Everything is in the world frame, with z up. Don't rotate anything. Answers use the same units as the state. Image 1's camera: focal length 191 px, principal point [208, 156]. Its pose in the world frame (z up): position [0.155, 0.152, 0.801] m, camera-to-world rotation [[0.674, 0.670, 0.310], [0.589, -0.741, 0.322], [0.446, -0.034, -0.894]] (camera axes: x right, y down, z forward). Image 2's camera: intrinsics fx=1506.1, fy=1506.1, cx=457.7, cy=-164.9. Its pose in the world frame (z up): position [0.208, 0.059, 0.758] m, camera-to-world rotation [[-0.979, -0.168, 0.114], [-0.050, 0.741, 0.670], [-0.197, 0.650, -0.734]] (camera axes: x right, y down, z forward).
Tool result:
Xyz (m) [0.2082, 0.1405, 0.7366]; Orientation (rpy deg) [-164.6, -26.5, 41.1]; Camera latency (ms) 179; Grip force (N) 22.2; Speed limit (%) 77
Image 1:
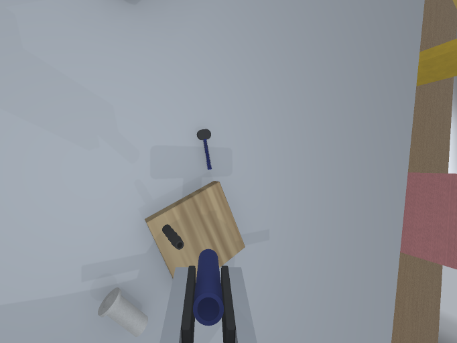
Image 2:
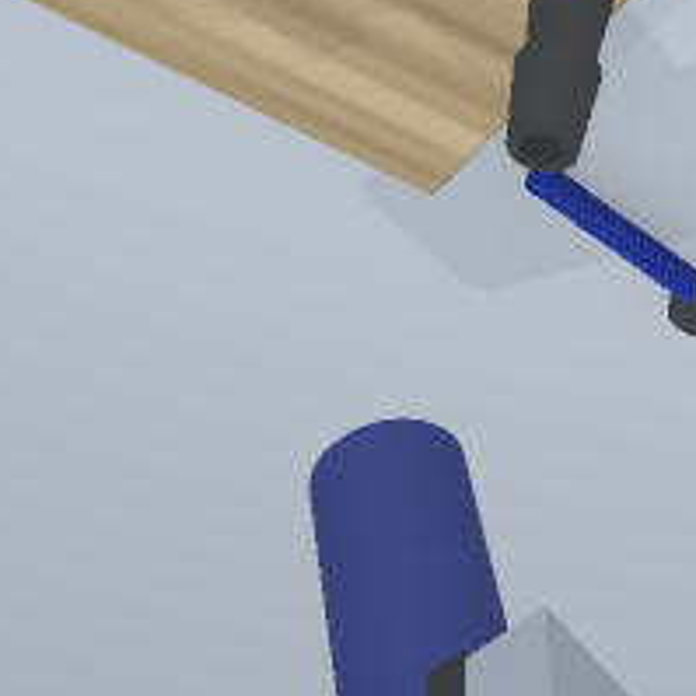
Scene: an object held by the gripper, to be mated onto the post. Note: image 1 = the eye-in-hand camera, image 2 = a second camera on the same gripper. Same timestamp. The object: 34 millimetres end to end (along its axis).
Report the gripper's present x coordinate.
0.2082

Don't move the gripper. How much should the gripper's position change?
[0.0000, 0.0000, 0.0000]

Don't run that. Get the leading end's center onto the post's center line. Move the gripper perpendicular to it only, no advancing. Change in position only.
[-0.0054, -0.0049, 0.0000]
